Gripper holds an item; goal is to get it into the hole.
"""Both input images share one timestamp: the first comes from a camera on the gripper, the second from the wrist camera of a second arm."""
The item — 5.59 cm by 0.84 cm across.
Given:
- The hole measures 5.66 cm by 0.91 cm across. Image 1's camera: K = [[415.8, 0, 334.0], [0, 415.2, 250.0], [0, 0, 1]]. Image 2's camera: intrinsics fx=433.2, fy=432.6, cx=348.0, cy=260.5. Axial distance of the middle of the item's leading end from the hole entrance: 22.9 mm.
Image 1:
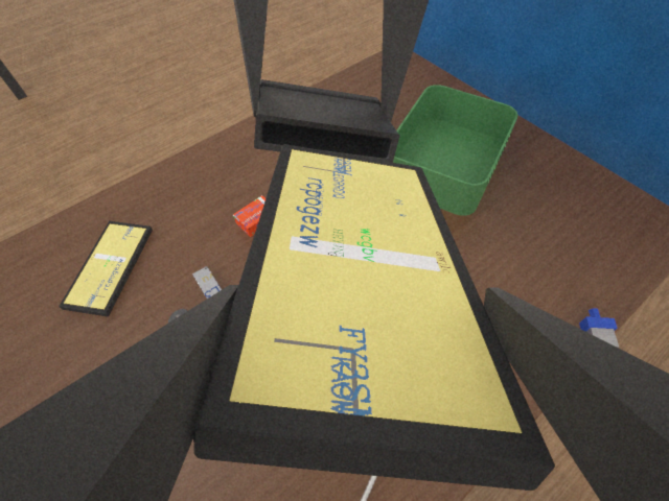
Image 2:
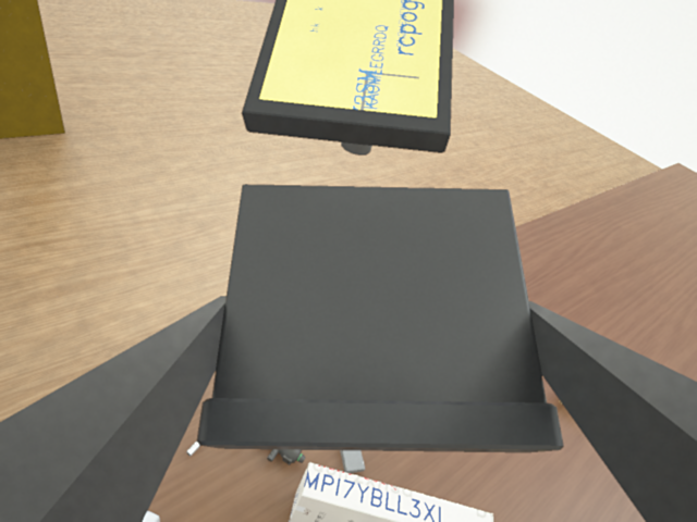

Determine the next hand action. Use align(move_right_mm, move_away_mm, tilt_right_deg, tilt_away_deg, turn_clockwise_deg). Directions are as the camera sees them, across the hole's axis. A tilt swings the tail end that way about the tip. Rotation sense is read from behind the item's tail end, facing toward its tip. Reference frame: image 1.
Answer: align(-6.6, -3.8, 6, 3, 0)
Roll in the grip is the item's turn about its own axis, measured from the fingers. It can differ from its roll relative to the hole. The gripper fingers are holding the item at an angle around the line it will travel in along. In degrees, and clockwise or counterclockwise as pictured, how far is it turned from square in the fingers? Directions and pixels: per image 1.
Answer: 9 degrees, clockwise
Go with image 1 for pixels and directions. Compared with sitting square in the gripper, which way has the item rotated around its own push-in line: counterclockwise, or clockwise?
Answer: It has rotated clockwise, by 9 degrees.
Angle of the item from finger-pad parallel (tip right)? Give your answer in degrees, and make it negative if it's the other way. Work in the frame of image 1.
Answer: 0
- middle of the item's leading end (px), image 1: (351, 165)
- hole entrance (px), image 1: (327, 141)
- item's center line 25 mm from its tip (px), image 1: (354, 193)
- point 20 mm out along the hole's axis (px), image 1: (332, 159)
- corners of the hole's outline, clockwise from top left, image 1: (262, 122), (392, 140), (387, 159), (261, 142)
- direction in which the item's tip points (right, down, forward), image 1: [0.00, -0.55, 0.83]
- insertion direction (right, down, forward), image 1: [-0.11, -0.57, 0.82]
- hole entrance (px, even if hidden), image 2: (373, 204)
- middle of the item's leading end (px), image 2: (344, 133)
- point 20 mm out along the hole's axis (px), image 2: (372, 141)
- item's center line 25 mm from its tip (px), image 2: (355, 68)
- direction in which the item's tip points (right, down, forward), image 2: [-0.12, 0.90, -0.43]
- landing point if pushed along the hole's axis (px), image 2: (343, 204)
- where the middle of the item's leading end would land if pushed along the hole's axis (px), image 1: (344, 144)
